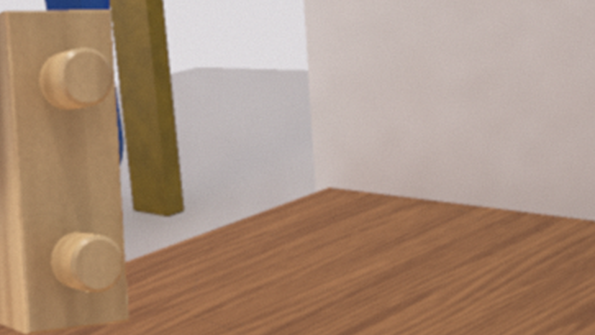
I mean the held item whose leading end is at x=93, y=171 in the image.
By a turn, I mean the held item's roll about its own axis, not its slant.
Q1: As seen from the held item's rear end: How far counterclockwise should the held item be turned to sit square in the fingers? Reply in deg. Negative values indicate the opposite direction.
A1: -7

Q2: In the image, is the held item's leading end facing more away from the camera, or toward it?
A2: Toward

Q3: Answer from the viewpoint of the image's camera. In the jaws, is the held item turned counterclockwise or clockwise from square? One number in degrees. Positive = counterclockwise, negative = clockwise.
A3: -7

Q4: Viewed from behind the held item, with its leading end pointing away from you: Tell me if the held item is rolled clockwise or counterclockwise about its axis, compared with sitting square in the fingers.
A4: Counterclockwise

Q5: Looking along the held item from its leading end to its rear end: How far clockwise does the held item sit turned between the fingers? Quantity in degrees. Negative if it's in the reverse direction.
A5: 7
